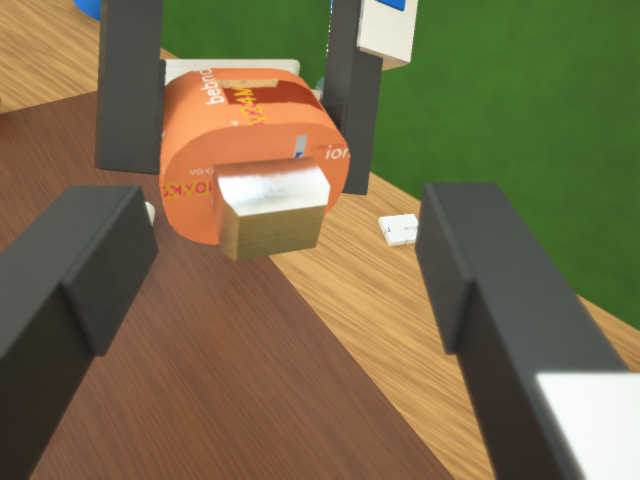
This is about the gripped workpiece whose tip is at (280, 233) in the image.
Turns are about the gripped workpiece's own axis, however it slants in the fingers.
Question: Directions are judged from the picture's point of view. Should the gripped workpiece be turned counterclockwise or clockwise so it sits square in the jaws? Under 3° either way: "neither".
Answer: Clockwise
